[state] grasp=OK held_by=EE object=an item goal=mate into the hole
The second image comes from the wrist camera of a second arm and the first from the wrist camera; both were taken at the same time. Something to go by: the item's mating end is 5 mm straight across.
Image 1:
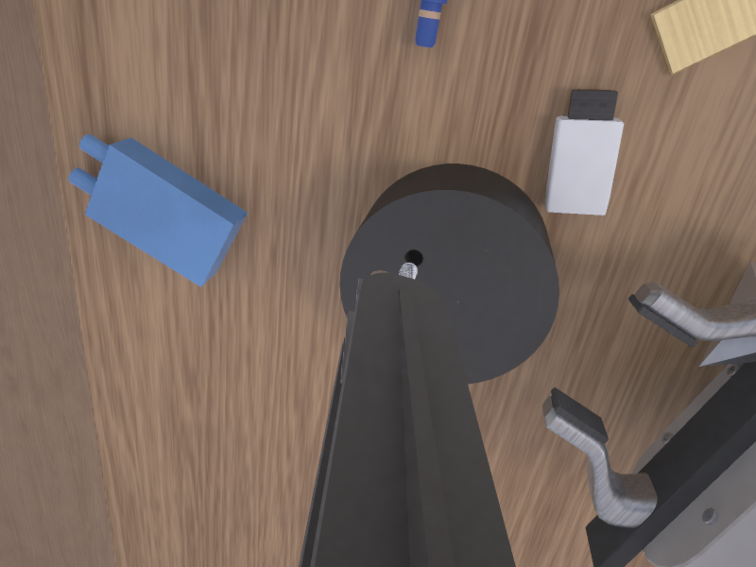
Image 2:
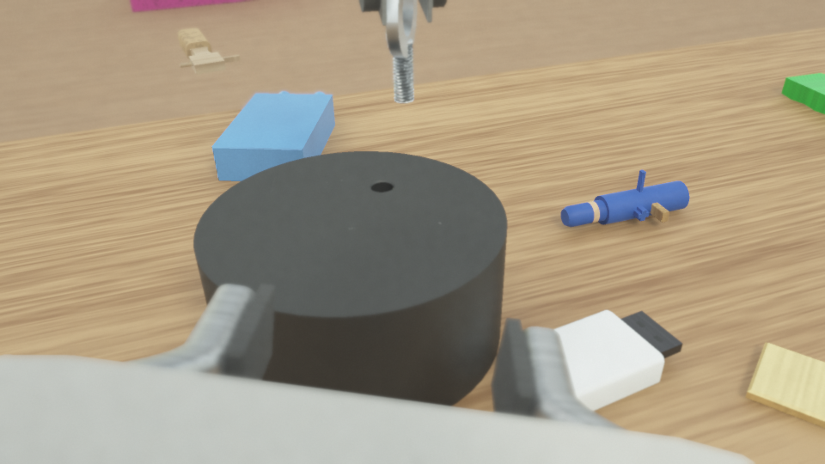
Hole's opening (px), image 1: [414, 258]
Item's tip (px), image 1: [409, 269]
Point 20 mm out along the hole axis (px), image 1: [405, 285]
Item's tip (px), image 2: [404, 100]
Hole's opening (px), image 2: [382, 186]
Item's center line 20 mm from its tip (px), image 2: [401, 16]
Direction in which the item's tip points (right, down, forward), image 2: [0.02, 0.84, 0.54]
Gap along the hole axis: 2.3 cm
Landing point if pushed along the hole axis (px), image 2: [406, 182]
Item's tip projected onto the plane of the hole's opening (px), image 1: [418, 241]
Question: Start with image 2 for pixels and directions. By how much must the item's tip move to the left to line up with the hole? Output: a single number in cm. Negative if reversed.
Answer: +0.6
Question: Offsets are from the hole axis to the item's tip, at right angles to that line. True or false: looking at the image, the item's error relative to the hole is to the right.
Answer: True
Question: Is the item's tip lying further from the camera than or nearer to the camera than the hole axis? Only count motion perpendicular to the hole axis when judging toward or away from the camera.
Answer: Further
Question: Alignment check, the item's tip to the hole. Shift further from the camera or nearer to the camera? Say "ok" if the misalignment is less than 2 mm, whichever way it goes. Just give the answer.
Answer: ok
